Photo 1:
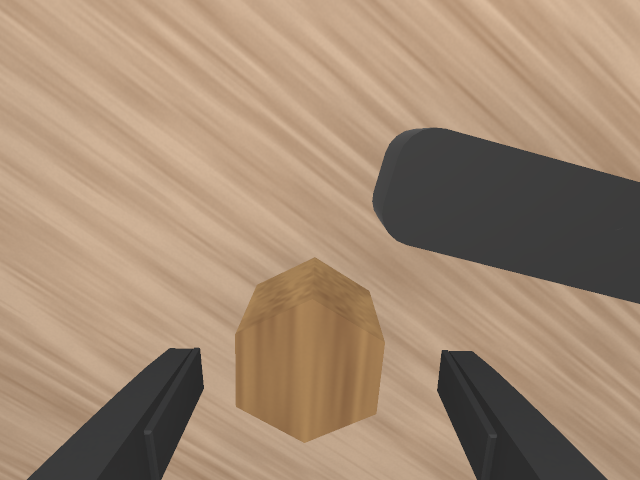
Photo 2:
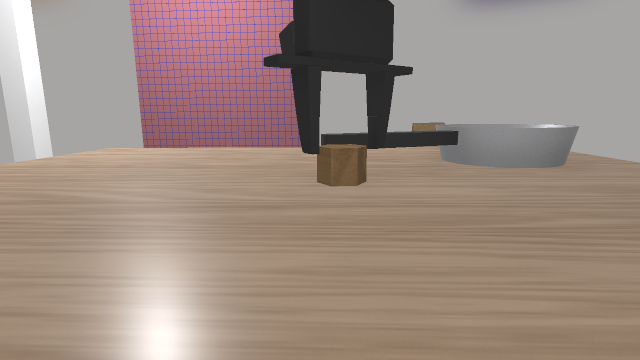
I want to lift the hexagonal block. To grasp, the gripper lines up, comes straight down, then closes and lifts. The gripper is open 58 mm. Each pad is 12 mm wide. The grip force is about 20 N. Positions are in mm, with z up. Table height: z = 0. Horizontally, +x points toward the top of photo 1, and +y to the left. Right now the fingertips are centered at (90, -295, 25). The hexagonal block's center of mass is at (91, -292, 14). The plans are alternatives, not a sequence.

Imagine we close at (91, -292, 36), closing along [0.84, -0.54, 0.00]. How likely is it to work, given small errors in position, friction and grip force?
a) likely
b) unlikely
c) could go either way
b

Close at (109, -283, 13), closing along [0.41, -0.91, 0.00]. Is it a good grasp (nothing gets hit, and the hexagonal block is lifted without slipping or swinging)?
No

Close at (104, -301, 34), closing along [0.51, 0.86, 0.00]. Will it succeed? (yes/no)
no
